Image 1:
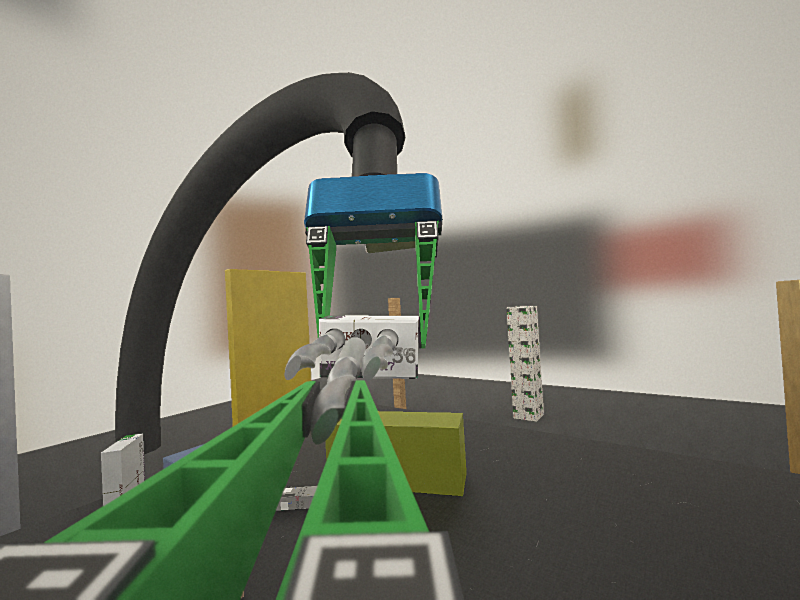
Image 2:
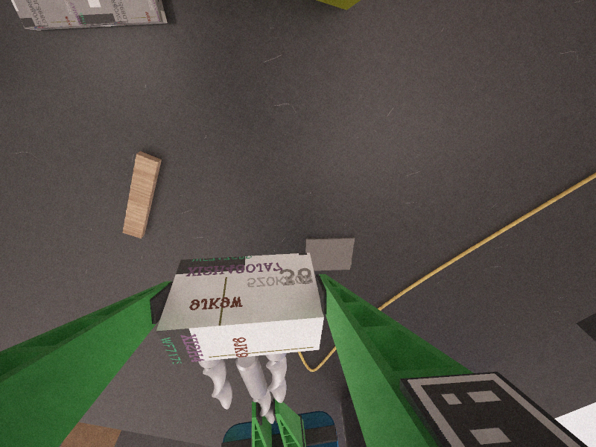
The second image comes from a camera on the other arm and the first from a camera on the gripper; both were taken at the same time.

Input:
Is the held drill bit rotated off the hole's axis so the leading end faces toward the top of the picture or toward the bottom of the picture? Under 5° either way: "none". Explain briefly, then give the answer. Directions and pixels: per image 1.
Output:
Leading end at (355, 347)
50 mm back along its center line: (345, 372)
If it were straight, that would be at (335, 367)
The difference has a component of 4.2 px toward the bottom of the picture
At about 2.19 px/mm, that's 4.2 / 2.19 = 1.9 mm
Its back end leans asin(1.9 / 50) = 2° that way, so its leading end points toward the top of the picture
Answer: none
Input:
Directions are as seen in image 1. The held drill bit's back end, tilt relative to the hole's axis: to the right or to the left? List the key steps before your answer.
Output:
Leading end at (355, 347)
50 mm back along its center line: (345, 372)
If it were straight, that would be at (335, 367)
The difference has a component of 10.3 px to the right
At about 2.19 px/mm, that's 10.3 / 2.19 = 4.7 mm
Its back end leans asin(4.7 / 50) = 5° that way, so its leading end points to the left
Answer: Right
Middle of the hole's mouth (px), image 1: (361, 339)
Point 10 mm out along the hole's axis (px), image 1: (358, 342)
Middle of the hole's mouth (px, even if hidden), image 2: (240, 333)
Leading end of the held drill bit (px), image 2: (246, 358)
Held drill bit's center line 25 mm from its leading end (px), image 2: (253, 376)
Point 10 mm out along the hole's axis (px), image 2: (241, 343)
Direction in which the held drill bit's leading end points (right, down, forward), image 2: [-0.06, -0.77, -0.63]
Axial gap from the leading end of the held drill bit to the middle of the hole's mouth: 26.5 mm
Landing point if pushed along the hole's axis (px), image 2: (242, 332)
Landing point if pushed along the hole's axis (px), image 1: (362, 339)
